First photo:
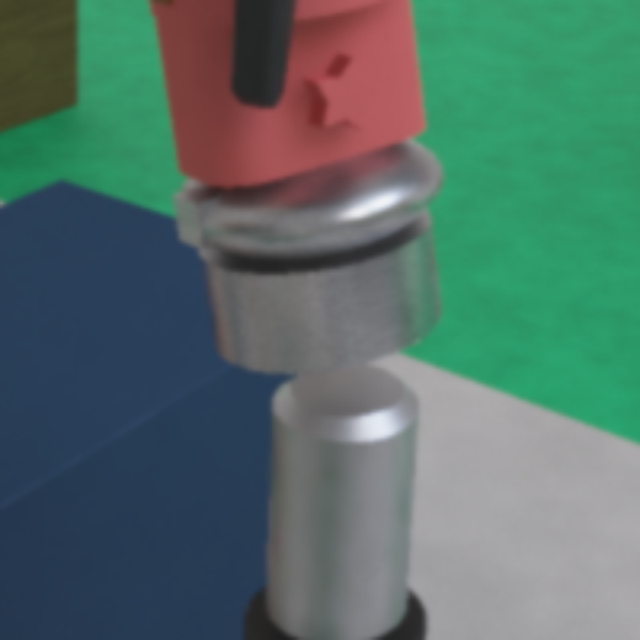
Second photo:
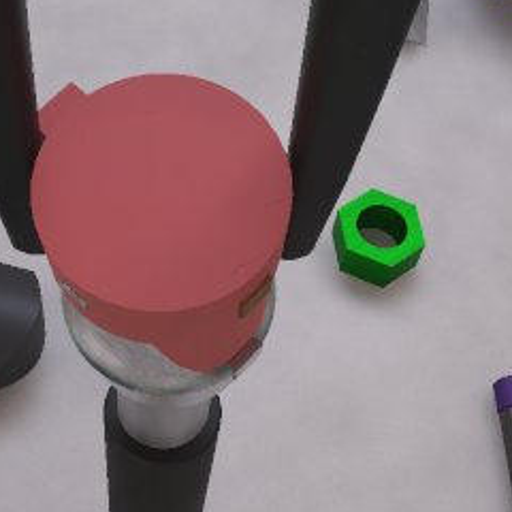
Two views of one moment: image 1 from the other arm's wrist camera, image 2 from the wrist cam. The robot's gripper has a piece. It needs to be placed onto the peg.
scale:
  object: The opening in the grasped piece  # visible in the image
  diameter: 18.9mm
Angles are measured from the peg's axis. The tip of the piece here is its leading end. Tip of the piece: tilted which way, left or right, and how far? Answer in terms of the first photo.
10° to the right
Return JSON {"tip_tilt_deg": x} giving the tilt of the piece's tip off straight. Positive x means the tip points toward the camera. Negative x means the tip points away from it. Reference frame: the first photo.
{"tip_tilt_deg": 6}
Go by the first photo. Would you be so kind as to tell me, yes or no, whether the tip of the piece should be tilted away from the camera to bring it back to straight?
Yes
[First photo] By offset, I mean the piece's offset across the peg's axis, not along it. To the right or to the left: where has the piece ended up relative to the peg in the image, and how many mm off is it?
To the left, 2.5 mm
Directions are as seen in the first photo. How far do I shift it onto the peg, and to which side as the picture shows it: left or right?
2.5 mm to the right
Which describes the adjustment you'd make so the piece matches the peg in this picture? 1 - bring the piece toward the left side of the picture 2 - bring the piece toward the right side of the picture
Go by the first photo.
2
